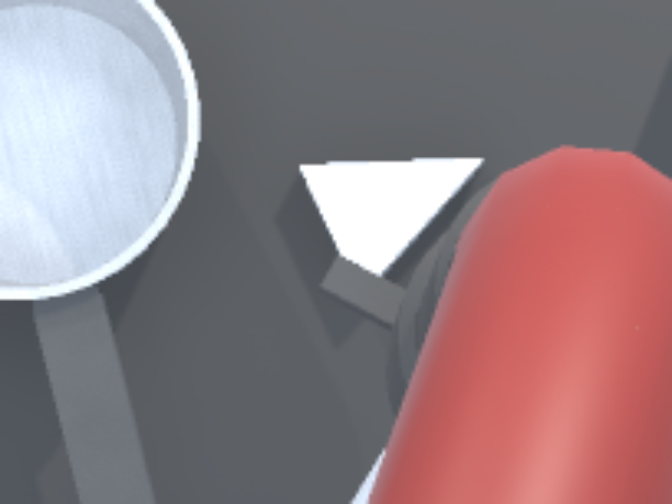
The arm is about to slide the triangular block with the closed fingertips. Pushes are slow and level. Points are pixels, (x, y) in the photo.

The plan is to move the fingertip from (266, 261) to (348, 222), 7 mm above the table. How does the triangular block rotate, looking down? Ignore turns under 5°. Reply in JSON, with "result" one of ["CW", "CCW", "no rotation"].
{"result": "no rotation"}
